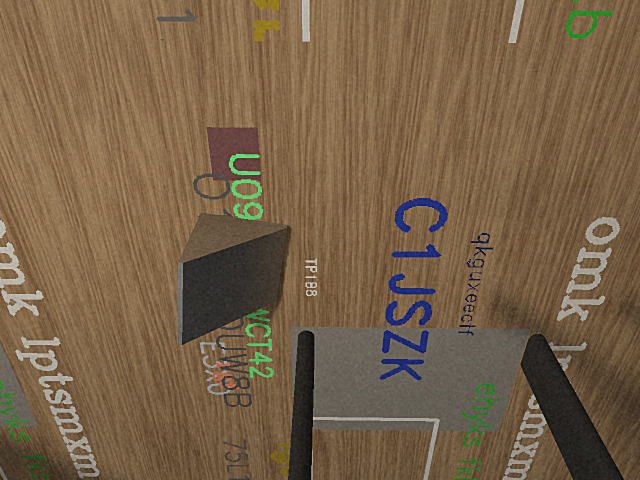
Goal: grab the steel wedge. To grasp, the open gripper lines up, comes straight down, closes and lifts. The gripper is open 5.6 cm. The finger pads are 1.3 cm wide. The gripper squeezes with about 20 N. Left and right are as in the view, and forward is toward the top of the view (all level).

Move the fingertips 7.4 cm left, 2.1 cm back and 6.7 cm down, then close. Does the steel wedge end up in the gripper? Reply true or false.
false

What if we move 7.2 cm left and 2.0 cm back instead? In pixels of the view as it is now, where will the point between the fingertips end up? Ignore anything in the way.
(165, 397)

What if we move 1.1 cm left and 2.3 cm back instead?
(373, 405)
